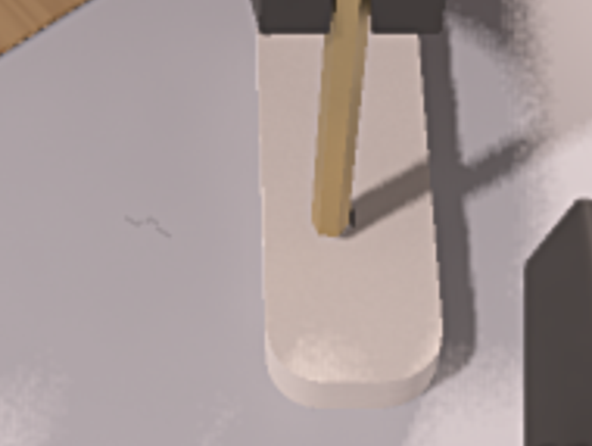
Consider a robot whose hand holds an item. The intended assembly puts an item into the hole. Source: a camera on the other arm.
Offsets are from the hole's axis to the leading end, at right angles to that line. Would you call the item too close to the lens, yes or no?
Yes

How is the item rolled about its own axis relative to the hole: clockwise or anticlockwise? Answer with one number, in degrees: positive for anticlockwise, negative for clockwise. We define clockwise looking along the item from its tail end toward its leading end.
20

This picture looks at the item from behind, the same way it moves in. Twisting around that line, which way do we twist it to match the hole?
Clockwise.

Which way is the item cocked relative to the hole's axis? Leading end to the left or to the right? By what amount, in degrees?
0°

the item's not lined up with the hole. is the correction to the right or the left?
to the right
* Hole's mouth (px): (337,217)
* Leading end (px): (329,223)
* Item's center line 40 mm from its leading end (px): (346,25)
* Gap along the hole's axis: 2 mm
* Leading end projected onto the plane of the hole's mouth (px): (328,231)
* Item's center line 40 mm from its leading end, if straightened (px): (346,25)
